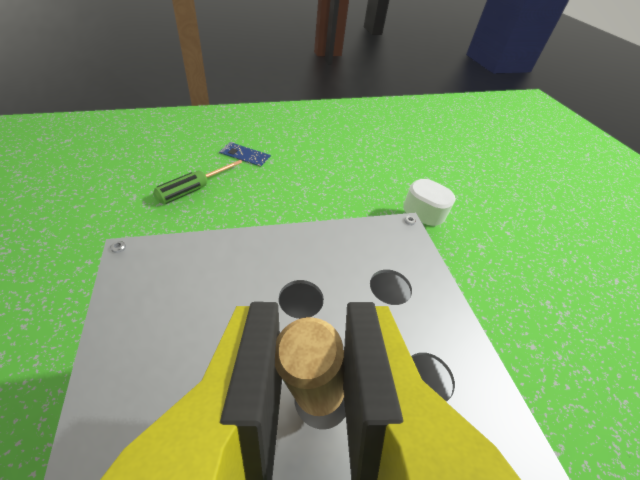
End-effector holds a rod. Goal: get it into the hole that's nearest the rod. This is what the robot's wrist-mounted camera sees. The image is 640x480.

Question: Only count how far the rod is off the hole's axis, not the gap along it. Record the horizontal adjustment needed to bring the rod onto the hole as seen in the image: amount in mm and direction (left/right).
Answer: 1.5 mm right

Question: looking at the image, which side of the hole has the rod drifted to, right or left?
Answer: left

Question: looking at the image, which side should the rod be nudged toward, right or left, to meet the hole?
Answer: right

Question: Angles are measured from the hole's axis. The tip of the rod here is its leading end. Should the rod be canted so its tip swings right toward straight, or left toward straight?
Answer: Left

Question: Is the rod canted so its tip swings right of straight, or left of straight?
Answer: Right

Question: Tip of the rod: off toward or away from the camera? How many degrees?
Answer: Away, 10°

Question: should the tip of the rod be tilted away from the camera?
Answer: no

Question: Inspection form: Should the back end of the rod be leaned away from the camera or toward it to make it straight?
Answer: The back end should be leaned 10° away from the camera.
